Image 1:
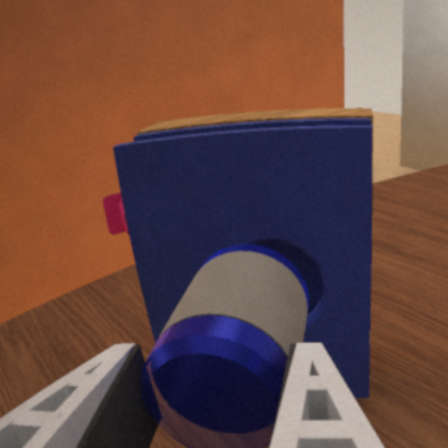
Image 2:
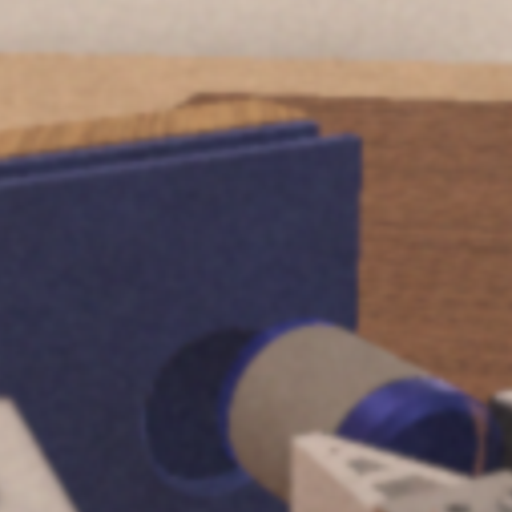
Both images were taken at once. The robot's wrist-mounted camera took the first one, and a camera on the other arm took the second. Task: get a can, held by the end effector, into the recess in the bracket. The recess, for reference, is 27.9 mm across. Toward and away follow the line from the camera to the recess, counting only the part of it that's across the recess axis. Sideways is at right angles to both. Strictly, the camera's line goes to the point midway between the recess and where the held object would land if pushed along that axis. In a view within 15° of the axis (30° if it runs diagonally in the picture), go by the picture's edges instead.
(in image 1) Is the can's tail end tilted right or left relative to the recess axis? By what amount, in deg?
0°
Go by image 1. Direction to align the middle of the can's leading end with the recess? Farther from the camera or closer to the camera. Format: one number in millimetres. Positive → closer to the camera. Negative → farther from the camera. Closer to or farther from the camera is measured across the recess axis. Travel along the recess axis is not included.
-9.9
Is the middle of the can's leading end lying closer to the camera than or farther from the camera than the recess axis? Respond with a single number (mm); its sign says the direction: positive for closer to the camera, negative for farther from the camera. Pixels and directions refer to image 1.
9.9
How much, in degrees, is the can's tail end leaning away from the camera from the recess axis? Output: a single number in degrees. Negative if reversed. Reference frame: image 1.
0
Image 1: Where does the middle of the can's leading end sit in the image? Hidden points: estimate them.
x=251, y=294
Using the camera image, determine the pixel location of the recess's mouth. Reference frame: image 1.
x=273, y=289
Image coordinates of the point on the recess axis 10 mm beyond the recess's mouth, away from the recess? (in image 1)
x=268, y=307
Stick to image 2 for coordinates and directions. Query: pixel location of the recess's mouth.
x=221, y=413
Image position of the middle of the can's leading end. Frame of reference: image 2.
x=286, y=396
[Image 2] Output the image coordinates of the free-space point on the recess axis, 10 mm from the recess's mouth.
x=250, y=432
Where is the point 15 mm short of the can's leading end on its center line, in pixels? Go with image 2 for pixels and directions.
x=337, y=428
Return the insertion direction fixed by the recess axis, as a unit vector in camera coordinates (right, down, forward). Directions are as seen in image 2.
[-0.42, -0.34, 0.84]
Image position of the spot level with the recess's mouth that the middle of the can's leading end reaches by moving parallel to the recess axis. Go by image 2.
x=217, y=353
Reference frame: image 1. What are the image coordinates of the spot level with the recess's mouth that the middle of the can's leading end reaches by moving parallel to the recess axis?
x=267, y=253
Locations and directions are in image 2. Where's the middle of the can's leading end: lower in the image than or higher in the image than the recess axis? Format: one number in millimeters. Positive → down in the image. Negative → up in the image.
-8.1
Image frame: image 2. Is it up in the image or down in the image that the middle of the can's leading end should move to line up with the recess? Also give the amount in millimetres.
8.1 mm down
